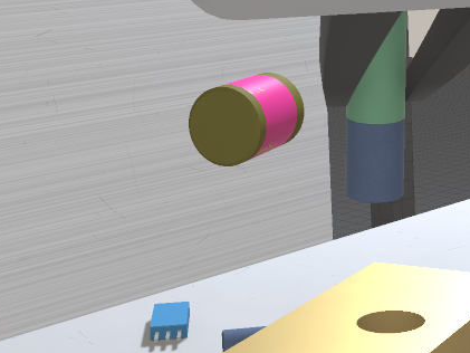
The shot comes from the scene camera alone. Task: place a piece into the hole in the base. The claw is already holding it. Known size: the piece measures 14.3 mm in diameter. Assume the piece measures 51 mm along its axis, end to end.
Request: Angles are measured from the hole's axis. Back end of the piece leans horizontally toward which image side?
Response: Right
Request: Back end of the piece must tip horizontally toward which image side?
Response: Left
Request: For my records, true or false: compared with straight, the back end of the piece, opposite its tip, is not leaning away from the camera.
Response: True
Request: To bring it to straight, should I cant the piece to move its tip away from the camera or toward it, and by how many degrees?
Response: Tip toward the camera, 6°
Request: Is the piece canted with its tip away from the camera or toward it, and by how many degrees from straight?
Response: Tip away from the camera, 6°
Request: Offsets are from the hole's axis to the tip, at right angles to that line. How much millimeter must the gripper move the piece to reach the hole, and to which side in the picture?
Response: 2.7 mm to the right
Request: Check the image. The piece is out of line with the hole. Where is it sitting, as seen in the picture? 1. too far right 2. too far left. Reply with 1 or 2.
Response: 2
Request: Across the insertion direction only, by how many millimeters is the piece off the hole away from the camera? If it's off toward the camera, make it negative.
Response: +10.1 mm
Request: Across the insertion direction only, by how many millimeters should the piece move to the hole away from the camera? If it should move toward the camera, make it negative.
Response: -10.1 mm
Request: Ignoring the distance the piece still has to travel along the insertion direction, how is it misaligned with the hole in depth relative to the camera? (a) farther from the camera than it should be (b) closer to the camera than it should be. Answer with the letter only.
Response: a
